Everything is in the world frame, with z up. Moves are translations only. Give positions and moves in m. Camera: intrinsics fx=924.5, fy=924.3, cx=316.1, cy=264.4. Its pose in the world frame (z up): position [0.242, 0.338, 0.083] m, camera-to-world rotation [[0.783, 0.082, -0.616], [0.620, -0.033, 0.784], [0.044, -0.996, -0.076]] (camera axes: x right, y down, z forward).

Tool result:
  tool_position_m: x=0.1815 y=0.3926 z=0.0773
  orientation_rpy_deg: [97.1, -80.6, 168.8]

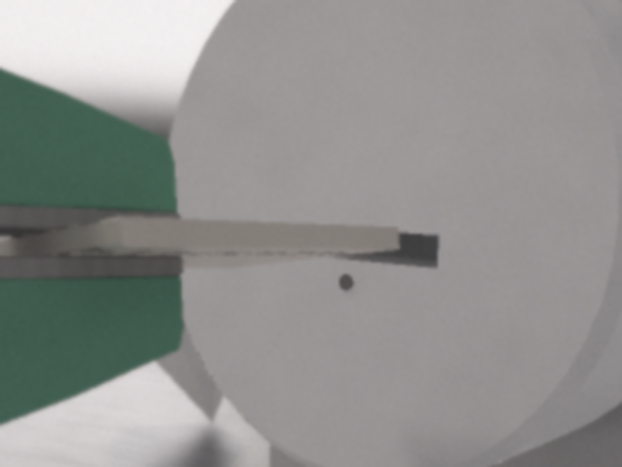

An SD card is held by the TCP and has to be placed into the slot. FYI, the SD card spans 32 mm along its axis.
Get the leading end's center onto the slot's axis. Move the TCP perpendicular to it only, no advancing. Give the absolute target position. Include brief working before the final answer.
Now at x=0.1815 y=0.3926 z=0.0773
Move by x=-0.0080 y=0.0000 z=-0.0003
x: 0.1815 - 0.0080 = 0.1735
y: 0.3926 + 0.0000 = 0.3926
z: 0.0773 - 0.0003 = 0.0770
Answer: x=0.1735 y=0.3926 z=0.0770
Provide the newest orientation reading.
[97.1, -80.6, 168.8]
